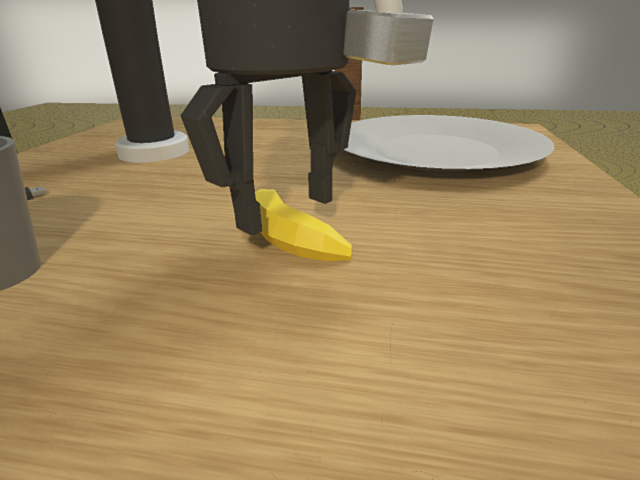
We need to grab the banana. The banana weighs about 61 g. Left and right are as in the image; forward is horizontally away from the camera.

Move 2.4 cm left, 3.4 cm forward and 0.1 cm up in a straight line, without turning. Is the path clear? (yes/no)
yes
